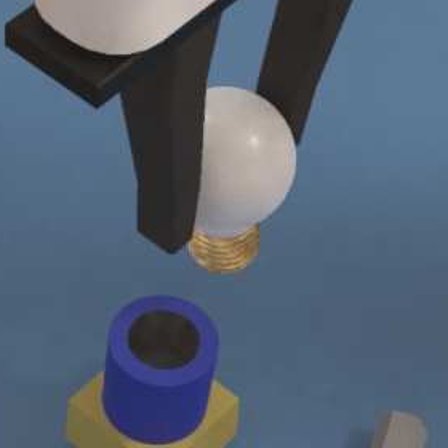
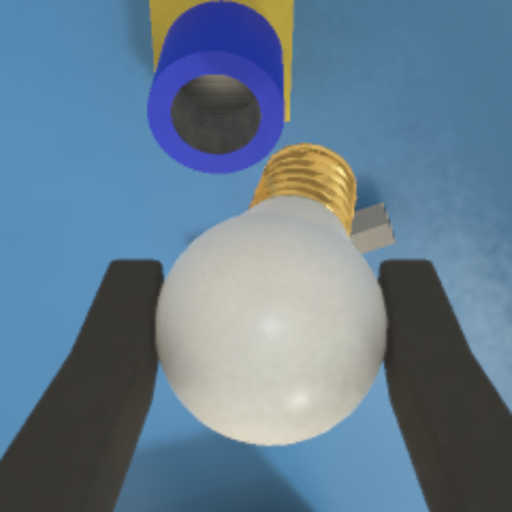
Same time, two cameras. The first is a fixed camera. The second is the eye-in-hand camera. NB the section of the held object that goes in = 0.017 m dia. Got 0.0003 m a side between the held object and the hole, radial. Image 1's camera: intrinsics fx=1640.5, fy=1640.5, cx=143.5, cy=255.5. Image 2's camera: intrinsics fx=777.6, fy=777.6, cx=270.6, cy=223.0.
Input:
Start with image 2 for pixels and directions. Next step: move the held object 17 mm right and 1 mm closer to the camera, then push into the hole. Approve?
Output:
Not yet. That move goes the wrong way. Tilt the held object's tail end 11° right, pivoting on its leading end. Move the held object 17 mm left and 1 mm closer to the camera. Then push it straight in.
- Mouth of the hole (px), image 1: (163, 339)
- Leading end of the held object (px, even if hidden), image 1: (223, 244)
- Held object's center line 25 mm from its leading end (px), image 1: (223, 187)
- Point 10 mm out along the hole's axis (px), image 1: (167, 315)
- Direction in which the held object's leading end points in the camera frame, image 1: [0.04, 0.50, 0.86]
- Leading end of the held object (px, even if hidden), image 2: (309, 183)
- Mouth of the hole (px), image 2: (215, 115)
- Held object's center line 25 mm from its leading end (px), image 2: (285, 273)
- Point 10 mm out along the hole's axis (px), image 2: (212, 141)
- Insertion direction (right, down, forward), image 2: [0.00, -0.59, 0.81]
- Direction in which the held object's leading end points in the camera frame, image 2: [0.18, -0.58, 0.80]
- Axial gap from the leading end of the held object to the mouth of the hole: 22 mm
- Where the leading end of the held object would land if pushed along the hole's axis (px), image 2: (305, 121)
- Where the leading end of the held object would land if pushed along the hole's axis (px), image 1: (213, 300)
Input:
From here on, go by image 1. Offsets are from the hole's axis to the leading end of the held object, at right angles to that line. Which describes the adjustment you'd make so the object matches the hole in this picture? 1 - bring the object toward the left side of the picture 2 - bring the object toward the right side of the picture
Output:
1
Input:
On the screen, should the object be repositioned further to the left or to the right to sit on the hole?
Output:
It should be repositioned further to the left.
